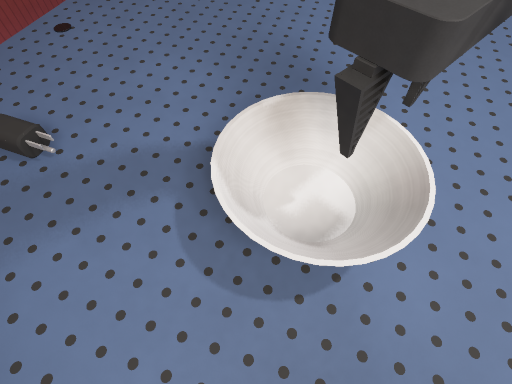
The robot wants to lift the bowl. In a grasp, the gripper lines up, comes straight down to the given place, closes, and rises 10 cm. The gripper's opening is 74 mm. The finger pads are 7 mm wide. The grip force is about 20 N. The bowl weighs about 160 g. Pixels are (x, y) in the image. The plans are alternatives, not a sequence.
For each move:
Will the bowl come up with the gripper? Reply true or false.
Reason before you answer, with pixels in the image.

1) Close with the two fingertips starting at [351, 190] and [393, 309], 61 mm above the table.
Way in: clear.
Between the pads: nothing. They close 5 mm short of it.
Answer: false

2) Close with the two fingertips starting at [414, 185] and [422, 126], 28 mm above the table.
Way in: a finger hits the bowl at [429, 163].
Answer: false
